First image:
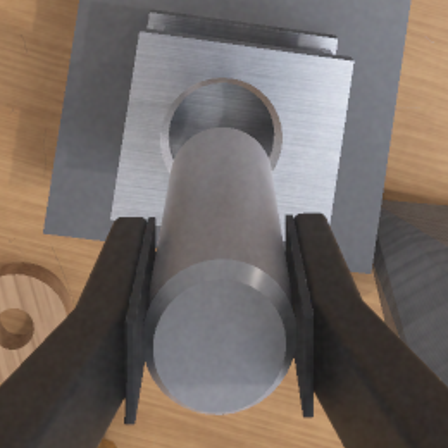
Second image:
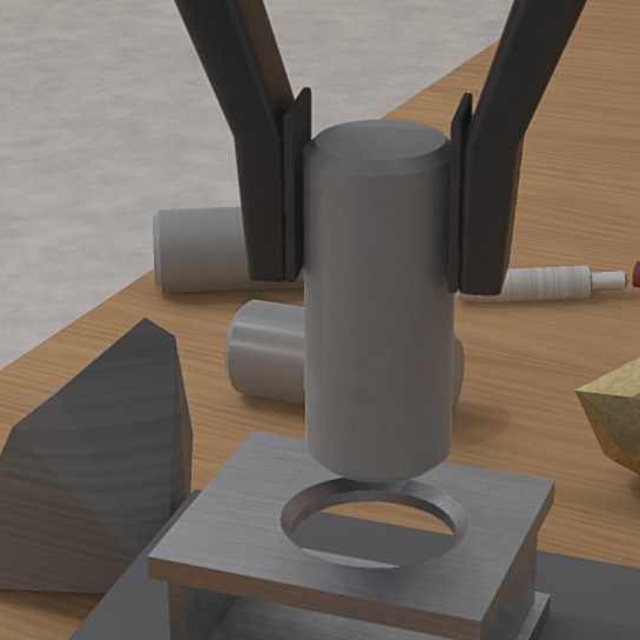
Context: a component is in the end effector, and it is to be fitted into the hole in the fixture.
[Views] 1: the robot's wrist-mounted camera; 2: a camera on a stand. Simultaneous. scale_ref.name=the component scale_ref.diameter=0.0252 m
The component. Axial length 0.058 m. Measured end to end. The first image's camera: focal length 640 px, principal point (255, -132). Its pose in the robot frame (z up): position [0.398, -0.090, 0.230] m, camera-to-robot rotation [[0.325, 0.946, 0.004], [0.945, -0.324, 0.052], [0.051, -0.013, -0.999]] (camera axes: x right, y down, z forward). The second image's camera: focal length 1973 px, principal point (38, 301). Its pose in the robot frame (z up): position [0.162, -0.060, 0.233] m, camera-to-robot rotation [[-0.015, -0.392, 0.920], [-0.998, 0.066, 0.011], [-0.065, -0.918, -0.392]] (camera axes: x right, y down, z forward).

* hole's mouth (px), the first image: (221, 139)
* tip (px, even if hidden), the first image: (221, 174)
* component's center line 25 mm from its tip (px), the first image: (220, 230)
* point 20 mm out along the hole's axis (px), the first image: (221, 173)
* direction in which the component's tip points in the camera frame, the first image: [-0.05, 0.01, 1.00]
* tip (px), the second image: (378, 454)
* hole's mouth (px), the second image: (373, 519)
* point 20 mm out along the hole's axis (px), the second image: (373, 417)
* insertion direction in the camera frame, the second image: [0.07, 0.92, 0.39]
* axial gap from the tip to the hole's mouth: 10.6 mm
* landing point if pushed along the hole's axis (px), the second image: (378, 507)
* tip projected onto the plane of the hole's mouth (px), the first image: (221, 156)

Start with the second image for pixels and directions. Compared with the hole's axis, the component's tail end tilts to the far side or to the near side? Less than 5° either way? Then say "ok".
ok

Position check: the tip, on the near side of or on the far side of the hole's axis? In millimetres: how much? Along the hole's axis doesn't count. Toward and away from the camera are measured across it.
4.4 mm to the far side

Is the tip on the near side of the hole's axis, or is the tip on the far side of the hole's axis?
far side

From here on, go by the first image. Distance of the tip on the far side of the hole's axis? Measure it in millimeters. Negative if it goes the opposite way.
4.5

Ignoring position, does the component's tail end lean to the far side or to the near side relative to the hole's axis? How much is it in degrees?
0°
